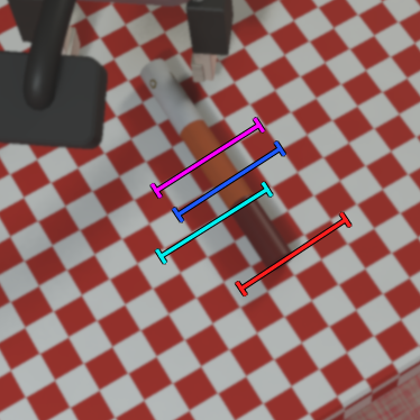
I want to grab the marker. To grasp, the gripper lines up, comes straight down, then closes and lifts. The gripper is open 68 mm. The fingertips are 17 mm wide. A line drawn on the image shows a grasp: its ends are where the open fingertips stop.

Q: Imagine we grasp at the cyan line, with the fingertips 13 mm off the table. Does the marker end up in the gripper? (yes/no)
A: no
